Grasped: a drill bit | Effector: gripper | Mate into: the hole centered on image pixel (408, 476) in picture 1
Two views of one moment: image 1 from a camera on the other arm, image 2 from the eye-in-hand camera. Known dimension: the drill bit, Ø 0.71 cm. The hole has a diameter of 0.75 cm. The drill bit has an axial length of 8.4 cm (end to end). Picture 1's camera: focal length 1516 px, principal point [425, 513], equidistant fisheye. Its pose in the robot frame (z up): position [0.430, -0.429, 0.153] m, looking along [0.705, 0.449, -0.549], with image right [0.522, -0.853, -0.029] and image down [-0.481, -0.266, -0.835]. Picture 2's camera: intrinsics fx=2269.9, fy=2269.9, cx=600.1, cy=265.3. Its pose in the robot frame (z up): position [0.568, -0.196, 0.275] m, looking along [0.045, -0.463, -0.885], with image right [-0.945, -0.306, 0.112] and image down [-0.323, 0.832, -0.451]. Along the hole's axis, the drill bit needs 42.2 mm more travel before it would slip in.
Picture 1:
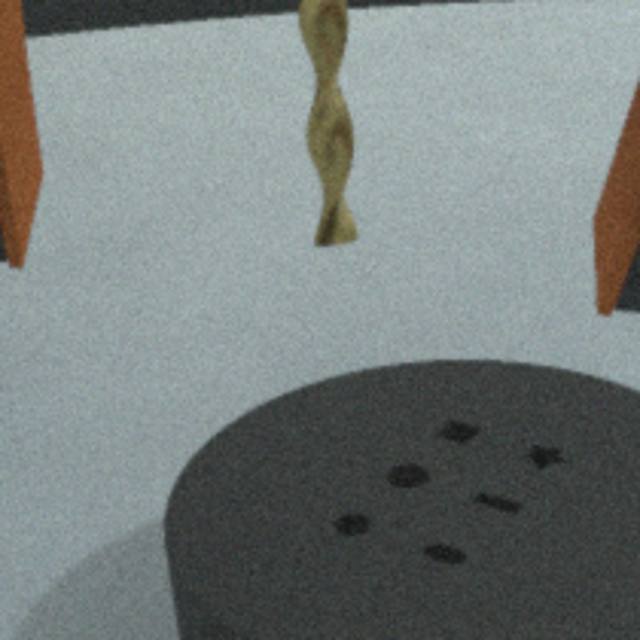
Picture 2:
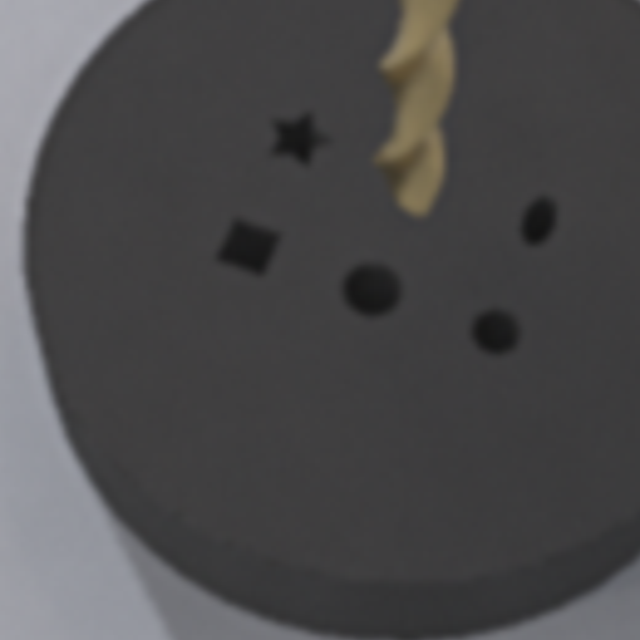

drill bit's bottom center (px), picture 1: [336, 241]
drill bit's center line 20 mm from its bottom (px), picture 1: [328, 114]
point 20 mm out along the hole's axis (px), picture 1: [403, 367]
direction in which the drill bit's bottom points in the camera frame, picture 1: [0.03, 0.84, 0.55]
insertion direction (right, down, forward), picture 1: [0.03, 0.84, 0.55]
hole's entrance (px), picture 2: [372, 289]
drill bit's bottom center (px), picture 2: [406, 188]
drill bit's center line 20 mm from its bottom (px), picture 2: [414, 90]
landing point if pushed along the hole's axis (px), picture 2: [394, 355]
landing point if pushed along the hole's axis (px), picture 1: [350, 480]

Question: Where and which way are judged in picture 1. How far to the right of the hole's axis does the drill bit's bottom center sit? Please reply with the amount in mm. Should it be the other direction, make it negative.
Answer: -9.3

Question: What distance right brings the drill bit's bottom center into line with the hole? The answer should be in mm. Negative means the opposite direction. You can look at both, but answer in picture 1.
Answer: 9.3

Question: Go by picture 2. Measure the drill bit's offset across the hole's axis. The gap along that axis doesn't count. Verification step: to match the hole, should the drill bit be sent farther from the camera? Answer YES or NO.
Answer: YES

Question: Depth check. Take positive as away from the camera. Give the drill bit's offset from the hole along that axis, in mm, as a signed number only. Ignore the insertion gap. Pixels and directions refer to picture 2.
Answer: -8.8
